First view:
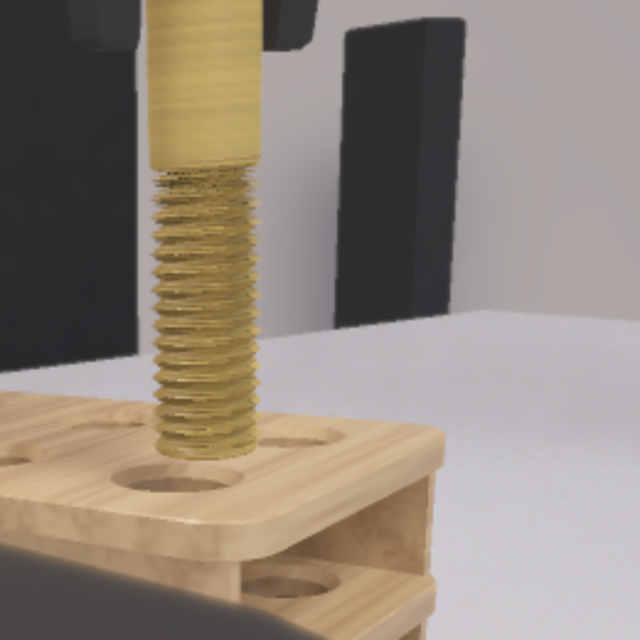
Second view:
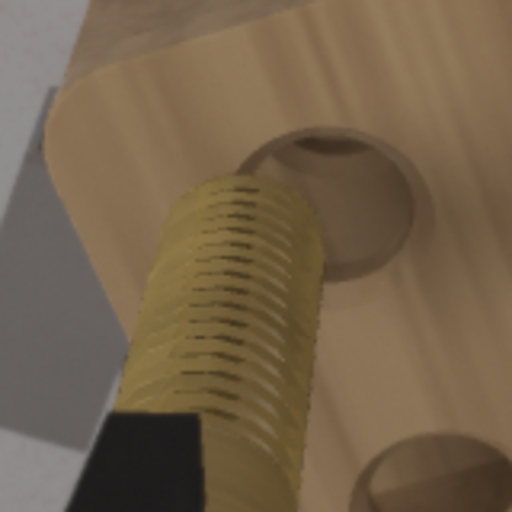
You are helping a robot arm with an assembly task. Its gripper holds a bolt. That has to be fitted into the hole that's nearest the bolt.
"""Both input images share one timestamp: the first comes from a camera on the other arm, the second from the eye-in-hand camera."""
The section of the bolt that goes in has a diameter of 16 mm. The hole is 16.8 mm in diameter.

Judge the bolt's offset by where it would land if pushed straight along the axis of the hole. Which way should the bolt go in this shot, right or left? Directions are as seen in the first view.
It should go left.
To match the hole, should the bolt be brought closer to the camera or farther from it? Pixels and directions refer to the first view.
Farther
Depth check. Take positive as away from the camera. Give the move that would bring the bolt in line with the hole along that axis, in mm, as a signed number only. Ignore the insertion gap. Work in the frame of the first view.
+6.4
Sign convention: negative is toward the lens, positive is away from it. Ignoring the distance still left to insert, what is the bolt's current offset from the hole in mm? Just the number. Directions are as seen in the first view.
-6.4
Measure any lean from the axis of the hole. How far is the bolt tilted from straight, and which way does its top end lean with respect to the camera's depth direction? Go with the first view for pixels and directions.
2 degrees, top end toward the camera
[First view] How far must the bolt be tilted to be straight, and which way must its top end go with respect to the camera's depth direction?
2 degrees, top end away from the camera
